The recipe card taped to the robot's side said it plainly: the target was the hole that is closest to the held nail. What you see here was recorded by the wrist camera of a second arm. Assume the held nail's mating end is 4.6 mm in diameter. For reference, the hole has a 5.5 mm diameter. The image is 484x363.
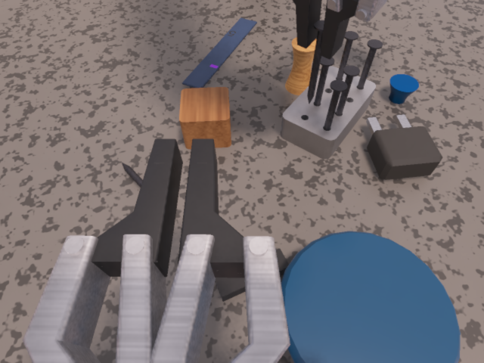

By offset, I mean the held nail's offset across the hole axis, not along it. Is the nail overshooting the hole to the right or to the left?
right
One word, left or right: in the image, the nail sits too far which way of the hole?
right
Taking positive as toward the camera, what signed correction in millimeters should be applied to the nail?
+2.1 mm
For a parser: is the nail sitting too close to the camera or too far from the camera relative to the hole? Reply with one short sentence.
It is too far from the camera.
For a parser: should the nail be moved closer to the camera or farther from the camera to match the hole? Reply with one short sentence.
It should be moved closer to the camera.
